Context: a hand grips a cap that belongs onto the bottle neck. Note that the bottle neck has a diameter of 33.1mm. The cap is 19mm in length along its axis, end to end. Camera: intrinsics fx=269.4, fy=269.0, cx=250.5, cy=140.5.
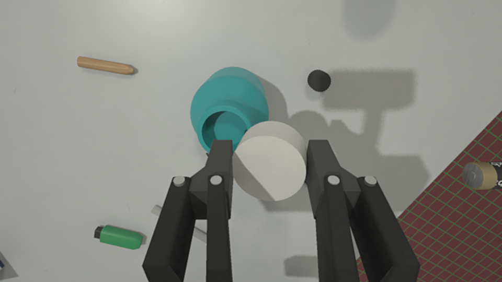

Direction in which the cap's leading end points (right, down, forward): [0.21, -0.42, 0.88]
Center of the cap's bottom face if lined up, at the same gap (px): (222, 141)
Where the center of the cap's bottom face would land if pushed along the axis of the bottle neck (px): (271, 143)
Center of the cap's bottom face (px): (272, 152)
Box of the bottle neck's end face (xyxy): [197, 107, 251, 157]
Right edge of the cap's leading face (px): (306, 156)

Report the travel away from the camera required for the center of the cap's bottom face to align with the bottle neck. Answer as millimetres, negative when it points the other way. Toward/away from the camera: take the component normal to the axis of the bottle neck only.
-5.3

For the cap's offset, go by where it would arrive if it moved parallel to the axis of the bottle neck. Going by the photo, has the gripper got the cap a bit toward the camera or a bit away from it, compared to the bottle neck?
A bit away from the camera, 5.3 mm.

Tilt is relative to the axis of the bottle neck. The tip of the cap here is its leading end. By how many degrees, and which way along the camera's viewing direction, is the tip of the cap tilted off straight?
5° toward the camera

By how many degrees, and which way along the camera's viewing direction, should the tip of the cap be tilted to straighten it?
5° away from the camera
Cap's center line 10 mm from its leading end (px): (270, 160)
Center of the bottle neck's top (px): (224, 133)

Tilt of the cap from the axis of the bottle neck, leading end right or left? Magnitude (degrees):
12° right
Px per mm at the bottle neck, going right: 1.7
